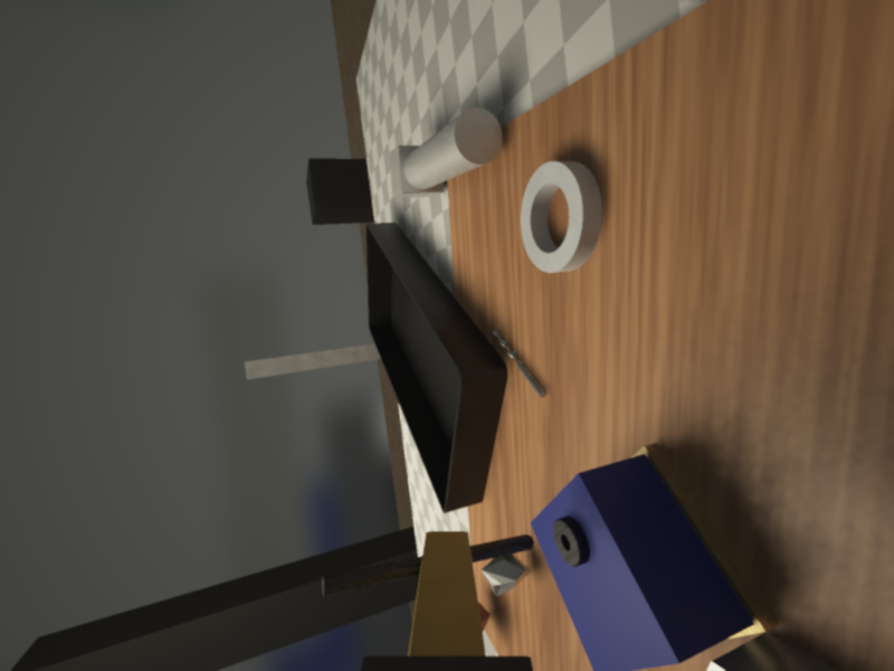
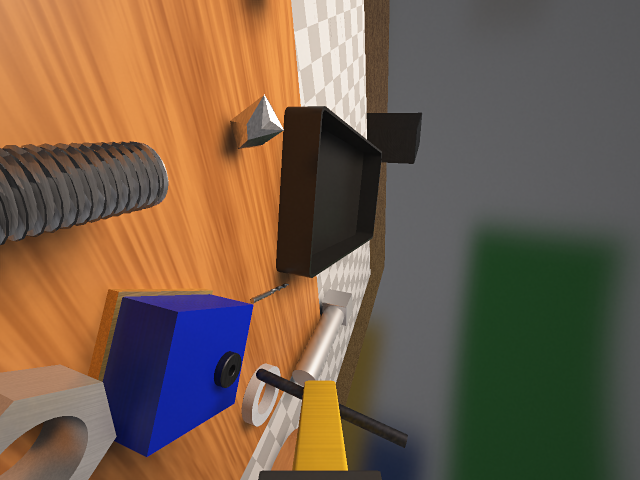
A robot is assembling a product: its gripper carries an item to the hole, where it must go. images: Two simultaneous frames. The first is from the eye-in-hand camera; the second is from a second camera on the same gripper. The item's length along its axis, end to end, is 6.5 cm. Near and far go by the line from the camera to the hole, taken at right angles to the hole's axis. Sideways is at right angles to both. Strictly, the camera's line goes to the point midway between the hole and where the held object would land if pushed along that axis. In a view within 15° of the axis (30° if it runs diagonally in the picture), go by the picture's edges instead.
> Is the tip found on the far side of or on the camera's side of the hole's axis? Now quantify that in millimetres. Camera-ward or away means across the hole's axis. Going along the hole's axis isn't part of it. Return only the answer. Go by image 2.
far side, 3.0 mm
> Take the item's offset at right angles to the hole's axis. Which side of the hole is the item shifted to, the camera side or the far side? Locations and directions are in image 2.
The far side, 3.0 mm.
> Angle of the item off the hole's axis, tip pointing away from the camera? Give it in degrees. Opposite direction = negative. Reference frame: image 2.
-6
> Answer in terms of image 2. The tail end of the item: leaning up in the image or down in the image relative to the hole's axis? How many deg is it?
down, 6 deg
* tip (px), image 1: (532, 540)
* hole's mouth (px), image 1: (565, 542)
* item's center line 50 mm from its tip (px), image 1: (378, 574)
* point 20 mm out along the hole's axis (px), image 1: (510, 562)
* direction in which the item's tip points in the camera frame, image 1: [0.92, 0.01, 0.40]
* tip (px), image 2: (256, 372)
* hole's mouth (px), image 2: (232, 370)
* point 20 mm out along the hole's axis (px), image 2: (272, 384)
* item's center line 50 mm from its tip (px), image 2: (368, 423)
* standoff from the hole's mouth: 9.9 mm
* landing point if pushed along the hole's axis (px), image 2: (237, 366)
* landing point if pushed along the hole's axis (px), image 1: (558, 532)
